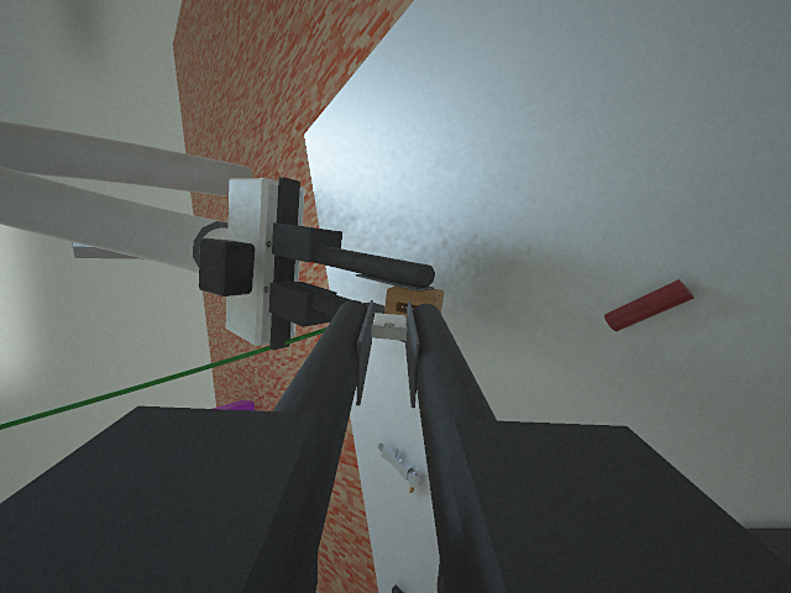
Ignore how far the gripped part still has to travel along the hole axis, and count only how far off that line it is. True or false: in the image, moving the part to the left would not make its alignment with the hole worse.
False
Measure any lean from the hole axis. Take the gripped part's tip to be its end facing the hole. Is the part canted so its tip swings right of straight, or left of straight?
Left
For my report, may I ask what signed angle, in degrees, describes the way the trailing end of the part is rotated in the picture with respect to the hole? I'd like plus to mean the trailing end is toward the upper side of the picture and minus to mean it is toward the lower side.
-4°
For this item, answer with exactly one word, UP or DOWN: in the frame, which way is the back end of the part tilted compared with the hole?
DOWN
